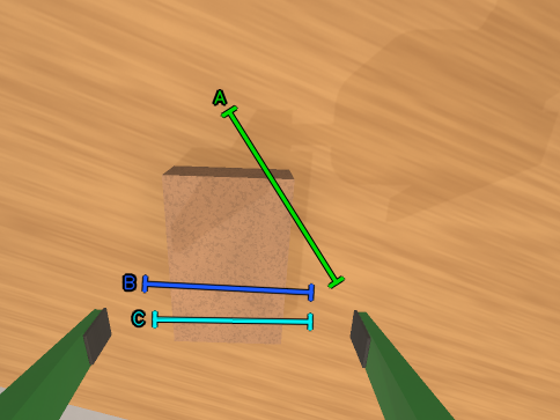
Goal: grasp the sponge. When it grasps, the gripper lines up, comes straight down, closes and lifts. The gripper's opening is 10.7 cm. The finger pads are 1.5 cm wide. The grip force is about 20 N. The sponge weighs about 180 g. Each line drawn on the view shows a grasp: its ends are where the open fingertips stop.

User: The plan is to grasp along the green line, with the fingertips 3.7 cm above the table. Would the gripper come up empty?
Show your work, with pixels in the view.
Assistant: Open fingertips: (229, 111) and (336, 282)
Way in: clear.
Between the pads: nothing. They close 0.7 cm short of it.
Answer: Yes.
